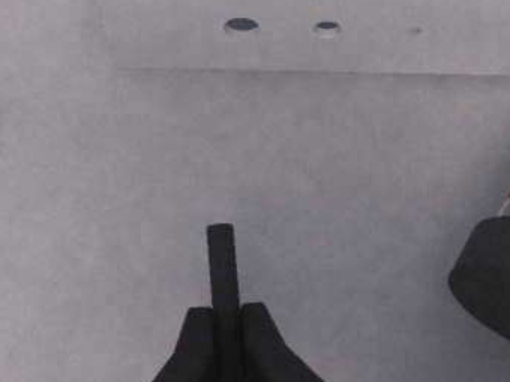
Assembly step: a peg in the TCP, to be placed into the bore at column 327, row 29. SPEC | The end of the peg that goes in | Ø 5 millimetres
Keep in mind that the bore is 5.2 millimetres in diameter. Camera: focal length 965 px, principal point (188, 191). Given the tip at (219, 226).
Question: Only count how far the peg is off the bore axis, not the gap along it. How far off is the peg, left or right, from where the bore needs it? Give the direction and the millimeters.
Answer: 18.5 mm left
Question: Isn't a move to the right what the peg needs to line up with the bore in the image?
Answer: Yes
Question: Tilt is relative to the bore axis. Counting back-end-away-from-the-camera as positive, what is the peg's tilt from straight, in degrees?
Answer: 9 degrees
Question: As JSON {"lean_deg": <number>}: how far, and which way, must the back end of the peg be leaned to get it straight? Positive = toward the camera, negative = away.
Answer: {"lean_deg": 9}
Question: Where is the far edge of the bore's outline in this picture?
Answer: (326, 37)
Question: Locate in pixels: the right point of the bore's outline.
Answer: (340, 30)
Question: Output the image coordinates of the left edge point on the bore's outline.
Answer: (314, 29)
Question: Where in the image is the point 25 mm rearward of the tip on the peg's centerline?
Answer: (230, 365)
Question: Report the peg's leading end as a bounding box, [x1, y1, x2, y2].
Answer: [206, 223, 233, 230]
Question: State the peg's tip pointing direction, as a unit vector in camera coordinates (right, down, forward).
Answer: [-0.07, -0.96, 0.28]
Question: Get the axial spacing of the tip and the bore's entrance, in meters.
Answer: 0.0431 m
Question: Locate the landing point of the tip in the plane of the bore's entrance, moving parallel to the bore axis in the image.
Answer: (233, 28)
